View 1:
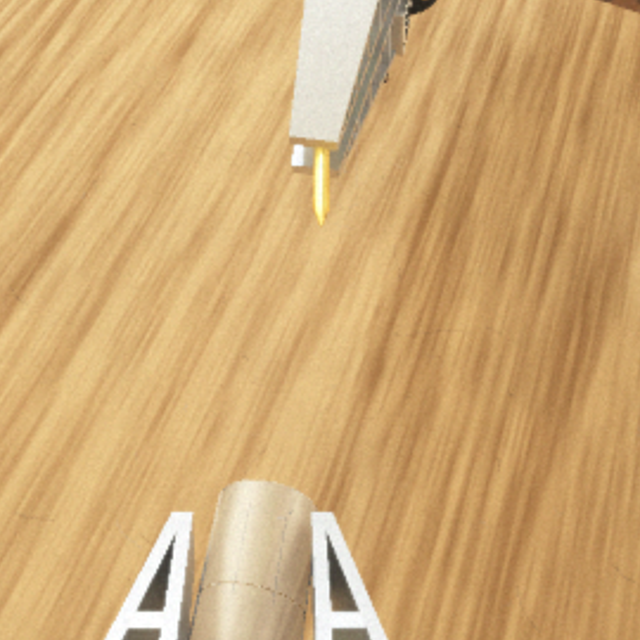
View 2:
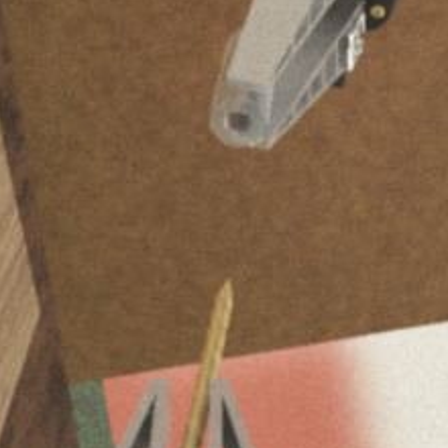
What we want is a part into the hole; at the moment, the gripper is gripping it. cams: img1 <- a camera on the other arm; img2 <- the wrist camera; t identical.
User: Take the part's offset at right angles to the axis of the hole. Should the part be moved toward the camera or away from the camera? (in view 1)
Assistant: away from the camera

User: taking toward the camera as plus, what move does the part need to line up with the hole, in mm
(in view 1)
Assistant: -4.7 mm

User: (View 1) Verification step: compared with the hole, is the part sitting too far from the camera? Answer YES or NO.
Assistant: NO

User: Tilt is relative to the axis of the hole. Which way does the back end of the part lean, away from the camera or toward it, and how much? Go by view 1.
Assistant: Away from the camera, 4.5 degrees.

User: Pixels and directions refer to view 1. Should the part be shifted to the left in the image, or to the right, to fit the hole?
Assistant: It should be shifted to the left.

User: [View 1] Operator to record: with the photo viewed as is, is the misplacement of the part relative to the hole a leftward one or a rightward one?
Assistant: Rightward

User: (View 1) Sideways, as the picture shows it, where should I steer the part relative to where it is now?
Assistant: Further left

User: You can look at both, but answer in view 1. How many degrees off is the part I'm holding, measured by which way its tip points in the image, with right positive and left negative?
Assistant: 6.2°

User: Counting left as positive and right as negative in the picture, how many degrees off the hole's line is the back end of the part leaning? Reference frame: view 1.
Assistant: 6.2°
